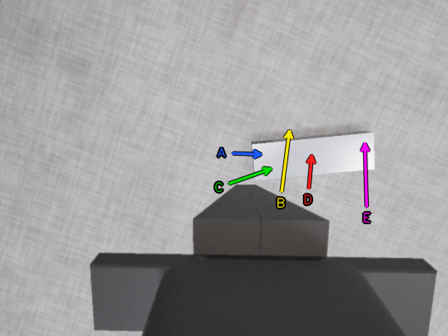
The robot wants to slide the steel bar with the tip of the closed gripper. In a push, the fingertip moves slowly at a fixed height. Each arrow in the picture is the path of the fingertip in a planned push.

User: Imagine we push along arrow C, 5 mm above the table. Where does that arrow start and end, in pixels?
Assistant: From (229, 183) to (270, 169)

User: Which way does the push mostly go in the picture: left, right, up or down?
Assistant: right

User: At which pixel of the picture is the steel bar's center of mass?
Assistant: (311, 155)

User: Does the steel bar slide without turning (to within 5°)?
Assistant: Yes
